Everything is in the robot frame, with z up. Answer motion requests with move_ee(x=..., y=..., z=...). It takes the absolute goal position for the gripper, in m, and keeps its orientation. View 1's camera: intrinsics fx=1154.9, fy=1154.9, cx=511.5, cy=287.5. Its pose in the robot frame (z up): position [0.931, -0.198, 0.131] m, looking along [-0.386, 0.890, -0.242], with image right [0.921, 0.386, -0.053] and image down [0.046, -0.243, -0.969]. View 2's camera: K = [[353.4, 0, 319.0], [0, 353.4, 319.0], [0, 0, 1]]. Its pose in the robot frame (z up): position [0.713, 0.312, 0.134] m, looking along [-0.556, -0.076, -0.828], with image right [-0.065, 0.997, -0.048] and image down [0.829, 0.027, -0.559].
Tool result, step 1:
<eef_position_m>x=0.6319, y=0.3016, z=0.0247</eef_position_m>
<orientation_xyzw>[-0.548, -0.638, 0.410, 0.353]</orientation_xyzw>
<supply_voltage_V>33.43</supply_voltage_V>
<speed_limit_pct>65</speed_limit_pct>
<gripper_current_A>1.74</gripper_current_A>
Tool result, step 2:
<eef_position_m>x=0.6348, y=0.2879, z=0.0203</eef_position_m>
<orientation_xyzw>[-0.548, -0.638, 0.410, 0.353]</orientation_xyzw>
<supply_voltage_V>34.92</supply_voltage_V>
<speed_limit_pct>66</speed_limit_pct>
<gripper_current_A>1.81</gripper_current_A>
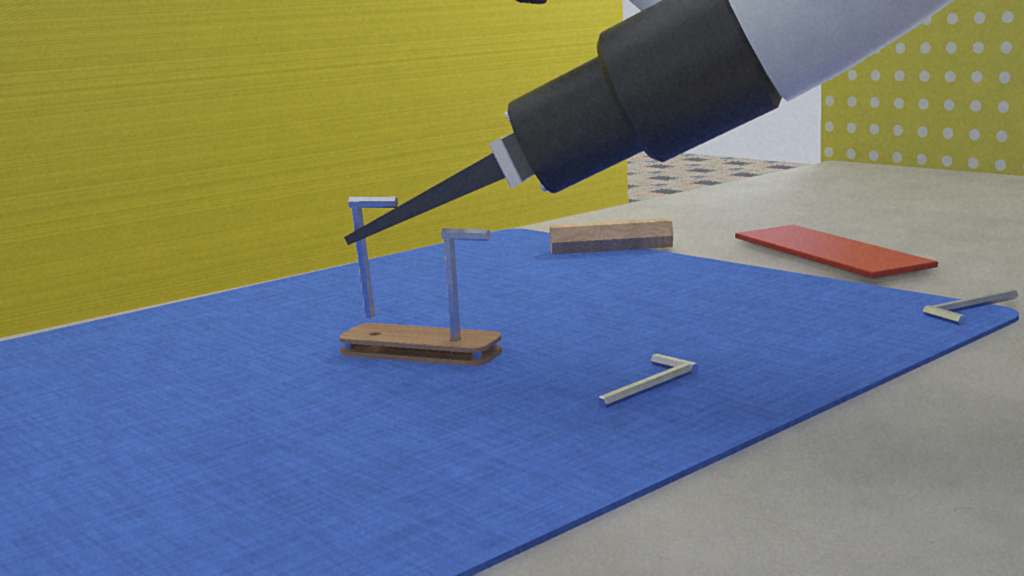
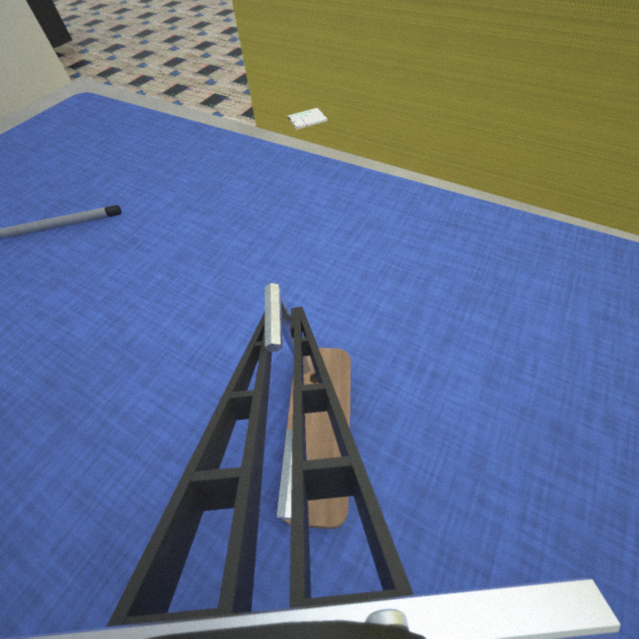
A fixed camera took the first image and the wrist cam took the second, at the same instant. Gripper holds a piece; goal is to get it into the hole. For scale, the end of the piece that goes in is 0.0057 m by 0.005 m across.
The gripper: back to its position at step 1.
move_ee(x=0.6319, y=0.3016, z=0.0247)
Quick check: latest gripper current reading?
1.81 A
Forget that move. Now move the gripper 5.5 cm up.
move_ee(x=0.6348, y=0.2879, z=0.0753)
